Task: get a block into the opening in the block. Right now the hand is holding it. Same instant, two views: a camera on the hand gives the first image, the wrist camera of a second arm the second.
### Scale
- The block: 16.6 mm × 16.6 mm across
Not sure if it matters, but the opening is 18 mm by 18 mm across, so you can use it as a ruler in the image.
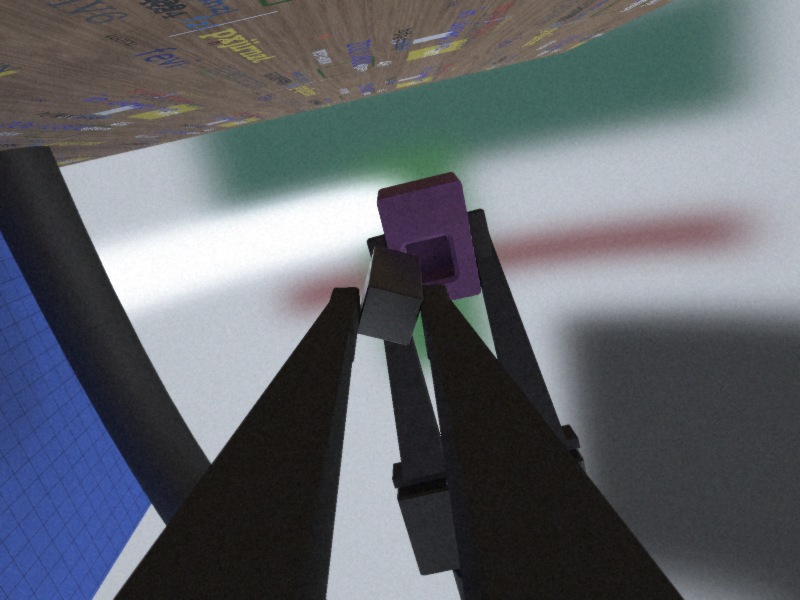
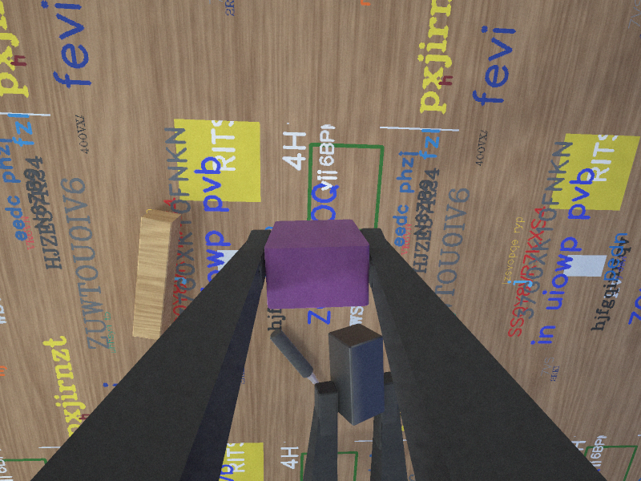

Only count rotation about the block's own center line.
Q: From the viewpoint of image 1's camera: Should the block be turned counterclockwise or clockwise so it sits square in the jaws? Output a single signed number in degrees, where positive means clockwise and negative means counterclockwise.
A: -16

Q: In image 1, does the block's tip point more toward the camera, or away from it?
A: Away
